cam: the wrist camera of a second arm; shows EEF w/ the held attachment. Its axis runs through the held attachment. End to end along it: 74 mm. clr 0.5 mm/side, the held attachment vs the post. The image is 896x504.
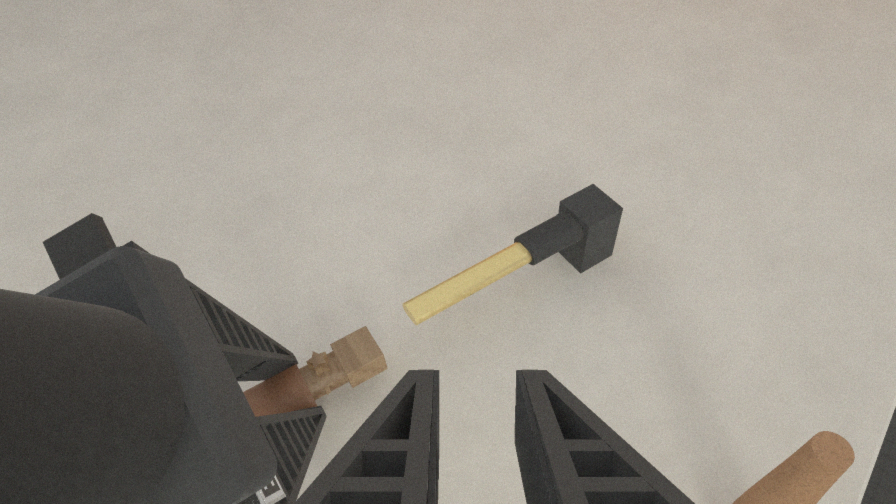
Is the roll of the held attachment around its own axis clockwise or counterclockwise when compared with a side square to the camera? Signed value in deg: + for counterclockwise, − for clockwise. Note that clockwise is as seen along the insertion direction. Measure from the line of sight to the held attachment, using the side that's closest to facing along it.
32
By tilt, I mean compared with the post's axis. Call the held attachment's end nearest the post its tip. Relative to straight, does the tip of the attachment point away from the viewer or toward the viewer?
toward
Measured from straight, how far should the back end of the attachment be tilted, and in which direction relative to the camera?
2°, toward the camera
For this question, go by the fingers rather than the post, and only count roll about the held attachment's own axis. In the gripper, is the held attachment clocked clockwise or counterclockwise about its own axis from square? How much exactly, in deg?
25° counterclockwise
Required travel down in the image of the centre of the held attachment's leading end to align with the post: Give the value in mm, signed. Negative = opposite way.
-6.1
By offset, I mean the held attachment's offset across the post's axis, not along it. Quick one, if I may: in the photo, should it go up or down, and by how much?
Up, 6.1 mm
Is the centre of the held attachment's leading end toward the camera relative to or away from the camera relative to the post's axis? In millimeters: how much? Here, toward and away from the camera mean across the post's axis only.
9.3 mm away
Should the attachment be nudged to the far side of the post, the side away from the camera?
No
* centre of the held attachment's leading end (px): (376, 347)
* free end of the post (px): (409, 314)
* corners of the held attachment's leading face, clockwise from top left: (365, 324), (384, 354), (388, 369), (370, 339)
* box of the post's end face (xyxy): [402, 303, 416, 325]
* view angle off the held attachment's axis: 83°
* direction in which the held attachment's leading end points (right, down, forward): [0.85, -0.43, 0.28]
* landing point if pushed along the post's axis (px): (411, 327)
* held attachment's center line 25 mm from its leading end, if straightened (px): (330, 373)
